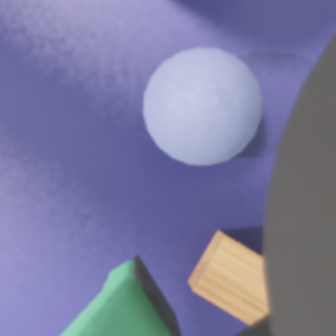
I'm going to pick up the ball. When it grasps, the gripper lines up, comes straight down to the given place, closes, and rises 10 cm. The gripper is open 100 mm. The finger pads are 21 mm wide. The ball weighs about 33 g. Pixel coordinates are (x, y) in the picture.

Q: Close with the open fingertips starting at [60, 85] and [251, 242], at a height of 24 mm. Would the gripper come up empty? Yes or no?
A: Yes
